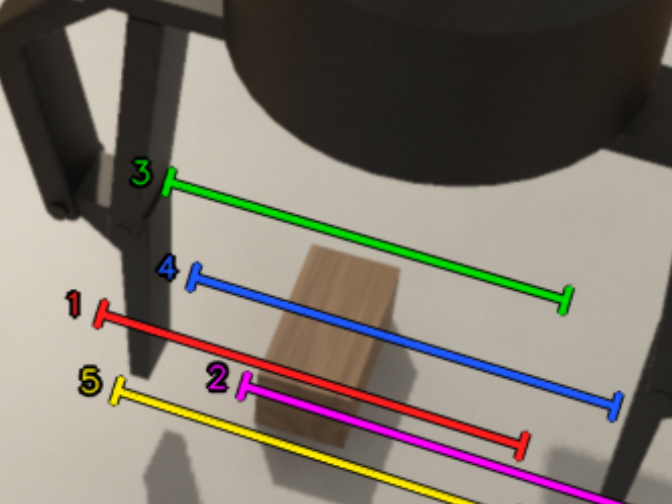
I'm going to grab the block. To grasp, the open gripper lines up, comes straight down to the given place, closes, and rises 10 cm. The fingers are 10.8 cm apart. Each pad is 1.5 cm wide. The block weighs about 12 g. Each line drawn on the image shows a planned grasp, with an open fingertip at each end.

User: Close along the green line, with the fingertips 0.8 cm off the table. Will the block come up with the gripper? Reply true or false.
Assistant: false
